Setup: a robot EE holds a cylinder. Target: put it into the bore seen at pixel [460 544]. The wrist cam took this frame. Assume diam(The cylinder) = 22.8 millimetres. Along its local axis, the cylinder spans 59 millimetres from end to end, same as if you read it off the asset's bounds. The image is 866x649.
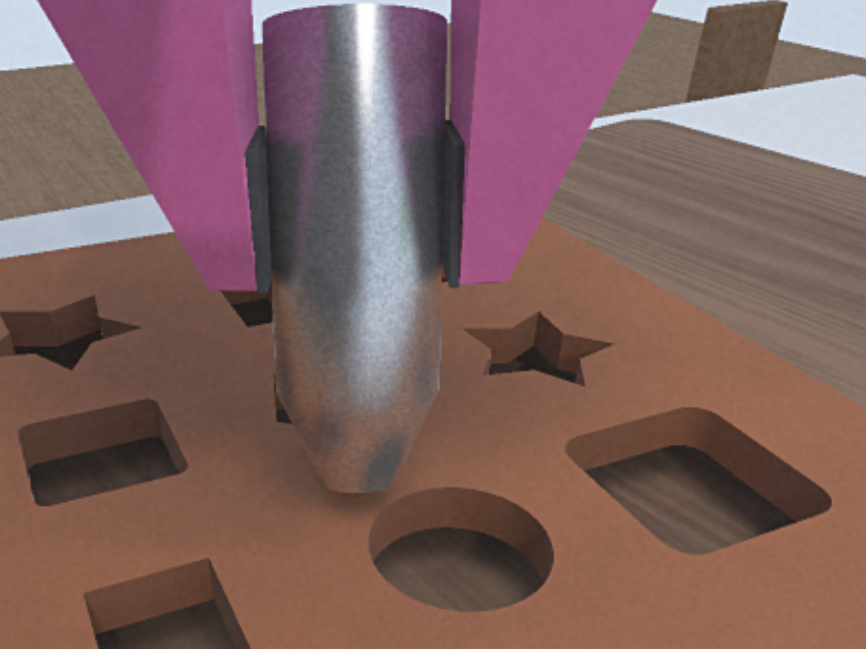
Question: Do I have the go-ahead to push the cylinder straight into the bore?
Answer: Not yet. Tilt the cylinder's tail end 3° right and 20° to the near side, pivoting on its lower end. Move the cylinder 15 mm right and 9 mm to the near side. Then slide it straight in.
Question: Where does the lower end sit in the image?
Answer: (358, 481)
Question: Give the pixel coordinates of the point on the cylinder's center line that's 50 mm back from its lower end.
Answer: (355, 106)
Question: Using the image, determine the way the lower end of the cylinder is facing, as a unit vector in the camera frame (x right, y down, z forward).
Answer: [0.01, 0.95, 0.31]
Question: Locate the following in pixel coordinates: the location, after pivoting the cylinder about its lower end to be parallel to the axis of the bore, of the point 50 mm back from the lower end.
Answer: (364, 118)
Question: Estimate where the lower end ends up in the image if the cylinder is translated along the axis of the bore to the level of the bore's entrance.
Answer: (357, 497)
